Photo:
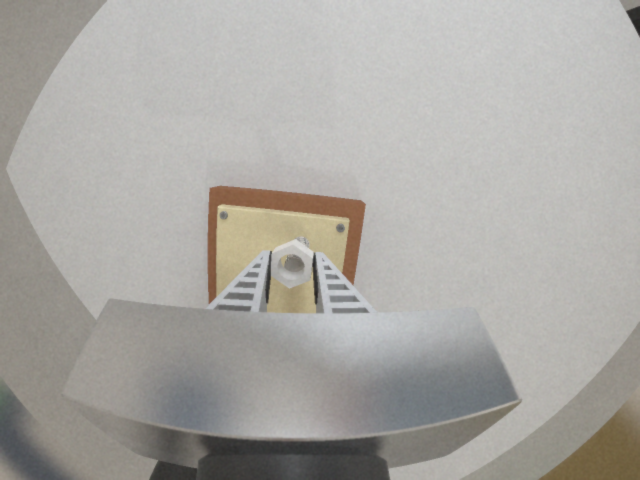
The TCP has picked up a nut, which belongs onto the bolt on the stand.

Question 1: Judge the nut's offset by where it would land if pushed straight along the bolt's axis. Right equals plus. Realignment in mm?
1.6 mm
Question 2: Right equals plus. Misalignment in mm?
-1.6 mm
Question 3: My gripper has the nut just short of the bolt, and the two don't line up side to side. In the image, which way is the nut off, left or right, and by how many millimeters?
Left, 1.6 mm
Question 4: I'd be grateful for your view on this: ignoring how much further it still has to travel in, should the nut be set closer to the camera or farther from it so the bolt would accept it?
farther
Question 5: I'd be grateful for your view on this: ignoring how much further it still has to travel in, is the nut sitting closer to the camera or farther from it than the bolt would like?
closer
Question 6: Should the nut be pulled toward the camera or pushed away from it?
pushed
